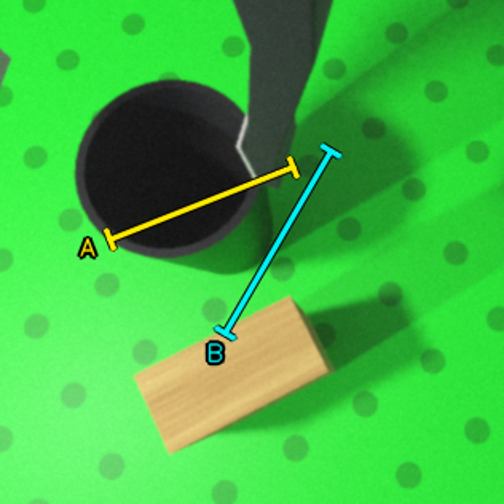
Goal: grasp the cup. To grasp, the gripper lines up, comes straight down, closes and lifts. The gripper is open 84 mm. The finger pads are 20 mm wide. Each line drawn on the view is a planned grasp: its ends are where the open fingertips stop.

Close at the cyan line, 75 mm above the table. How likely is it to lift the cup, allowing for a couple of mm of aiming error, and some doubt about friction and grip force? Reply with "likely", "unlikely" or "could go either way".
unlikely
